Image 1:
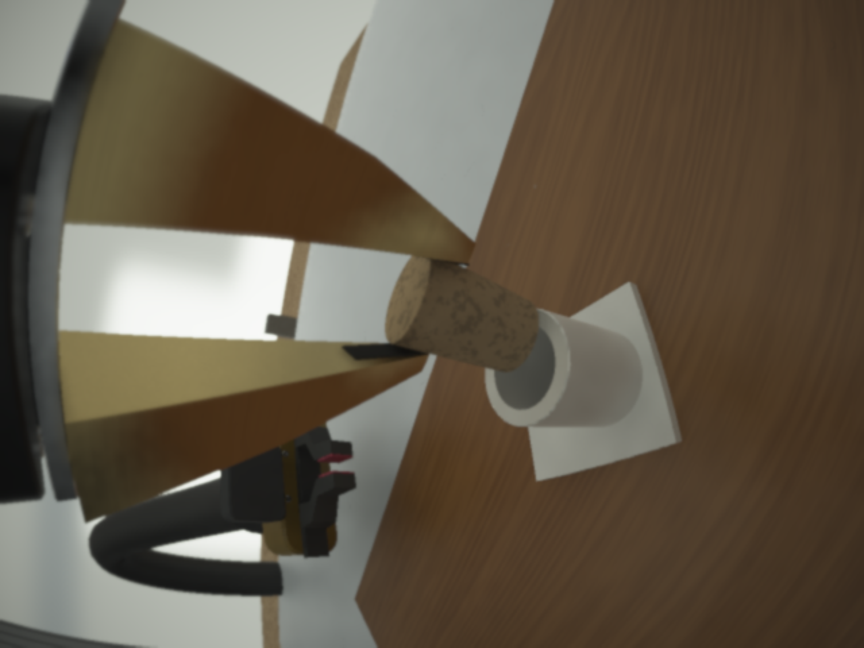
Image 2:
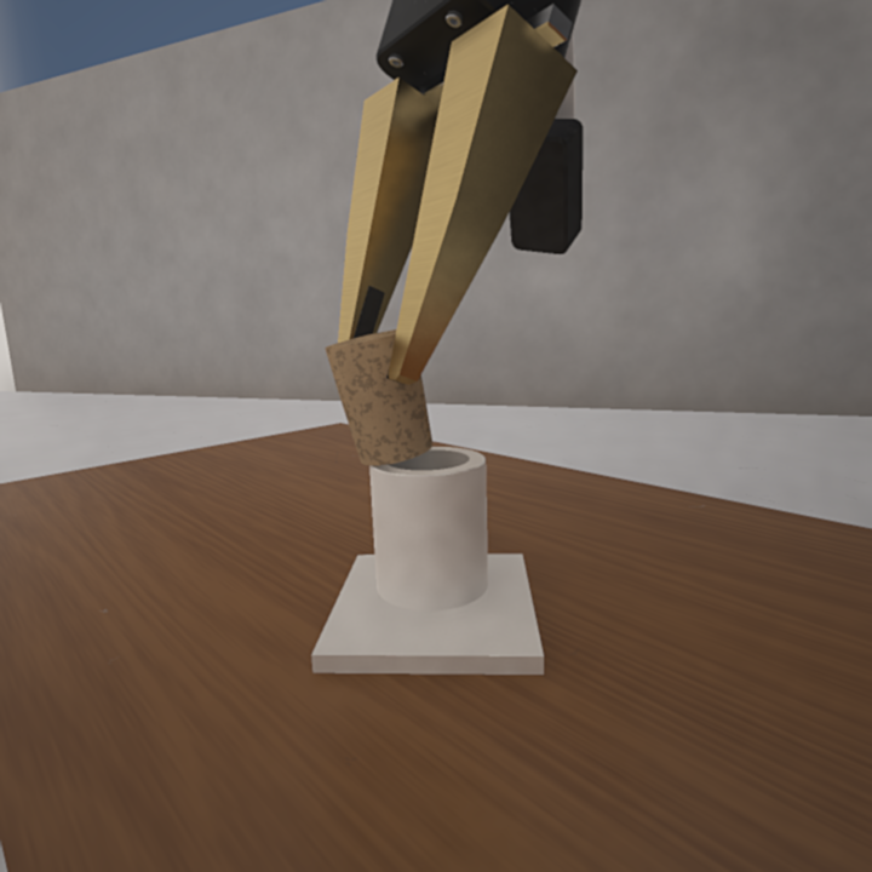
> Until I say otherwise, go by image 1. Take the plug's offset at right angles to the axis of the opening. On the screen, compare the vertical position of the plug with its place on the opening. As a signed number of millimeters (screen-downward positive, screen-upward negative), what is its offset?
-9.8 mm

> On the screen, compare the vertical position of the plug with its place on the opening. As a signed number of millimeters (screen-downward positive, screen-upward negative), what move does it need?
+9.8 mm

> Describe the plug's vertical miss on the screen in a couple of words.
Too far up

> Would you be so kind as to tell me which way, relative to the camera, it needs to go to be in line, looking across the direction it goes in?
Toward the camera

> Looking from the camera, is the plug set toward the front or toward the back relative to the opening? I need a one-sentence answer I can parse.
It is set toward the back.

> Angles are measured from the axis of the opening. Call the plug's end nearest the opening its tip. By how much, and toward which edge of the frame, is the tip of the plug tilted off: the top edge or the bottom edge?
7° toward the bottom edge

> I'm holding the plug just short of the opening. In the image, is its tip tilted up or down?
Down

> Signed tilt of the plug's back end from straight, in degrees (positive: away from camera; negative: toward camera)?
+8°

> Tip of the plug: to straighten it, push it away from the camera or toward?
Away

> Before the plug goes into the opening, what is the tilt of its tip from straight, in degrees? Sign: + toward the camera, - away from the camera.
+8°
